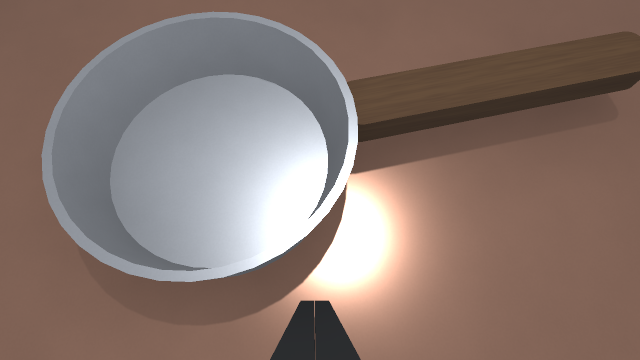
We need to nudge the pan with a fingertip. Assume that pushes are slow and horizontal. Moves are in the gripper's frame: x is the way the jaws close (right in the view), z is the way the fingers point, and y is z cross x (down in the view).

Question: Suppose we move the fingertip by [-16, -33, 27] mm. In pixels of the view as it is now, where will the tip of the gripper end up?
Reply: [276, 206]

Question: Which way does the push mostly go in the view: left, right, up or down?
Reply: up

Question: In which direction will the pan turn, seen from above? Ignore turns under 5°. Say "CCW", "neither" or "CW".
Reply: neither

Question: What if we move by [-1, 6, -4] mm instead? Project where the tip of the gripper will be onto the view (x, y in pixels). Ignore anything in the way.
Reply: [313, 336]

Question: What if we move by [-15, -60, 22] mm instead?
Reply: [273, 144]
